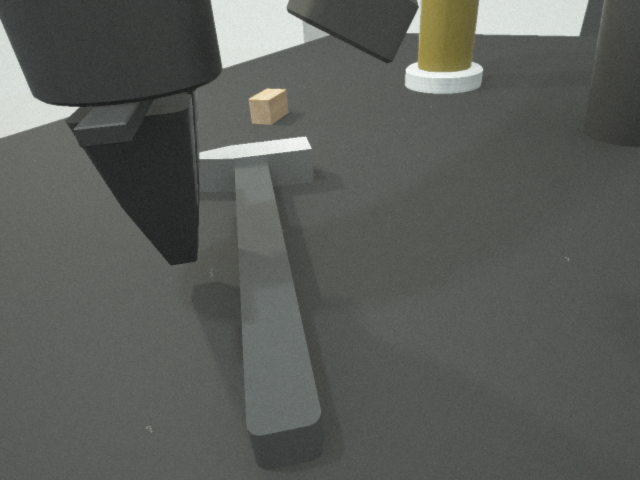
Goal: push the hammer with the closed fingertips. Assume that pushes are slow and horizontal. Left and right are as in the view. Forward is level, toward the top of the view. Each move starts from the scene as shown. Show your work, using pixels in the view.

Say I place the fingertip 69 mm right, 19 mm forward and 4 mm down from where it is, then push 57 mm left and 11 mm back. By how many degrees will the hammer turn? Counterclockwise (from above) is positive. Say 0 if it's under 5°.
Center of mass: (256, 173)
Path: (321, 237) to (214, 253)
Looking along the push, its line passes 88 mm left of the center of mass.
Pushing on the left turns it clockwise.
Answer: -25

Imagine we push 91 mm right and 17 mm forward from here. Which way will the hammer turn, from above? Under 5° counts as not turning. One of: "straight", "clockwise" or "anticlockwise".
Center of mass: (256, 173)
Path: (184, 258) to (362, 231)
Looking along the push, its line passes 94 mm right of the center of mass.
Pushing on the right turns it counterclockwise.
Answer: anticlockwise
